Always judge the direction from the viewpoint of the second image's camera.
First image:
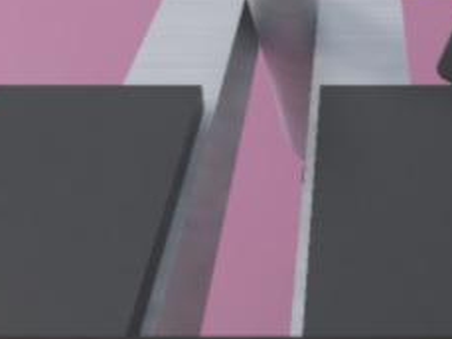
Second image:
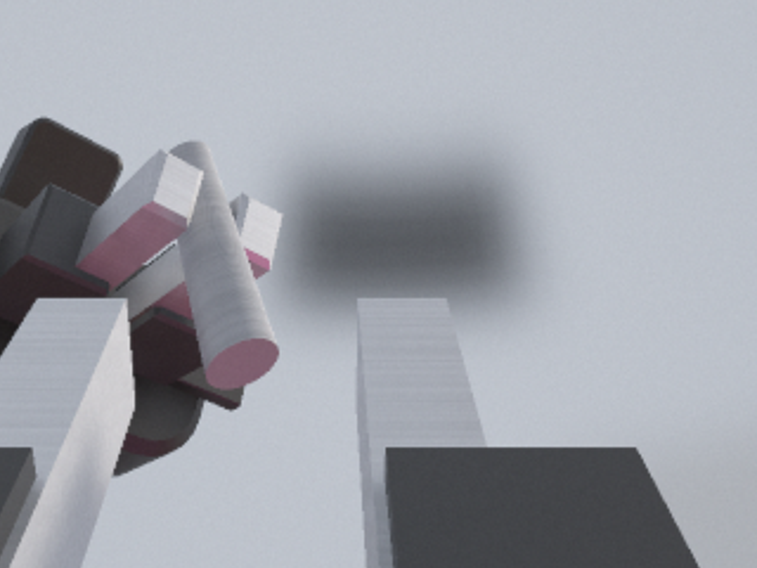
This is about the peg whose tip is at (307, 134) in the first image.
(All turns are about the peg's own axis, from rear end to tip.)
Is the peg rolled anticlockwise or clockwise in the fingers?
clockwise
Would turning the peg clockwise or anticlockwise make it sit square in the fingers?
anticlockwise
